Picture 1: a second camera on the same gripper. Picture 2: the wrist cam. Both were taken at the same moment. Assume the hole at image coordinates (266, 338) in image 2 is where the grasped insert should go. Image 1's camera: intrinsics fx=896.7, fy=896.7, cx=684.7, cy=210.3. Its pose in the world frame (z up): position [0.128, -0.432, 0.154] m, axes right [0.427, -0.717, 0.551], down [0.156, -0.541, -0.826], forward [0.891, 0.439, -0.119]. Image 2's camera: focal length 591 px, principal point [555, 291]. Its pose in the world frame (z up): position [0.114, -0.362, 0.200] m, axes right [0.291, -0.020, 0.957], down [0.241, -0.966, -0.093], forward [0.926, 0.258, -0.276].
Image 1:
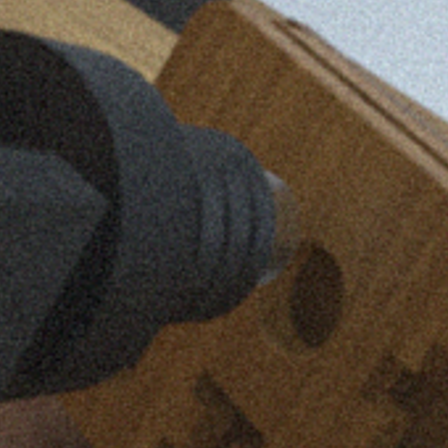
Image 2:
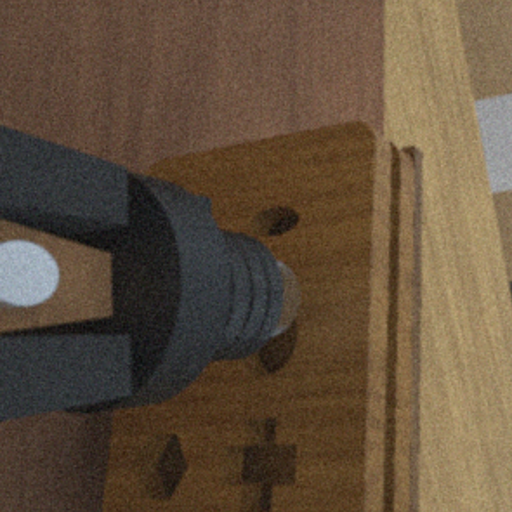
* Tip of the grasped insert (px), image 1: [254, 227]
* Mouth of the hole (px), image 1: [298, 297]
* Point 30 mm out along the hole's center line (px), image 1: [110, 288]
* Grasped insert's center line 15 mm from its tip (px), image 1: [172, 223]
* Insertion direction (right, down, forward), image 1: [0.39, 0.13, 0.91]
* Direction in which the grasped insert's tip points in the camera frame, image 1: [0.28, 0.05, 0.96]
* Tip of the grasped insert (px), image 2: [270, 298]
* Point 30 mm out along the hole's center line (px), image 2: [149, 320]
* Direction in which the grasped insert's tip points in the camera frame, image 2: [0.28, 0.05, 0.96]
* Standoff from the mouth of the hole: 7.1 mm
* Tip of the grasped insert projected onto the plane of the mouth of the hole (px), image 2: [292, 303]
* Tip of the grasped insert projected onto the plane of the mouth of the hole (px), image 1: [292, 232]
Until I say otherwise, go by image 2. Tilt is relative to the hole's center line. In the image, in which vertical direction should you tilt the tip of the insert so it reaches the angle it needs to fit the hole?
Down
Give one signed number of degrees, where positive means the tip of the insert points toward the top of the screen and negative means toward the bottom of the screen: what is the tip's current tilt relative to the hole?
8
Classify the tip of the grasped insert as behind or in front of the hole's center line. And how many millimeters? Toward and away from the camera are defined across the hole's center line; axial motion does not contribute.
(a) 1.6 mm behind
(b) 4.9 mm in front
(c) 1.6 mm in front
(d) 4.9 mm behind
b
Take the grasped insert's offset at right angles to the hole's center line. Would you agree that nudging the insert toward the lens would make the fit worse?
Yes
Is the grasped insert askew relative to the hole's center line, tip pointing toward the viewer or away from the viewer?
Away
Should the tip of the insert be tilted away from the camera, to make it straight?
No
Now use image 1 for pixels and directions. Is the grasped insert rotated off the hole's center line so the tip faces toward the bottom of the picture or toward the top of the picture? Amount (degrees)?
4 deg up
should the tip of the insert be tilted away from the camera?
no
